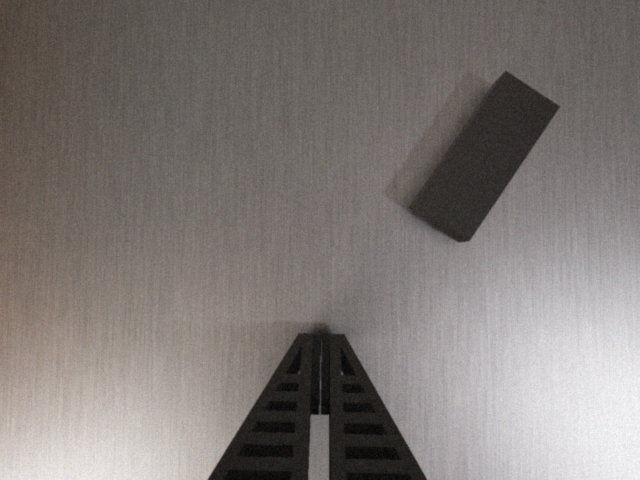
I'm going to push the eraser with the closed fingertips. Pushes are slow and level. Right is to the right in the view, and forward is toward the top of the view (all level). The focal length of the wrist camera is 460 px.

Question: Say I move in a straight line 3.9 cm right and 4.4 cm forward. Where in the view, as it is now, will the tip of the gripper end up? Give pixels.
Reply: [439, 206]

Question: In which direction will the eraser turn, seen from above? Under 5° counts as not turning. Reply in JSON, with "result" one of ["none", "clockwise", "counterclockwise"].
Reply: {"result": "none"}
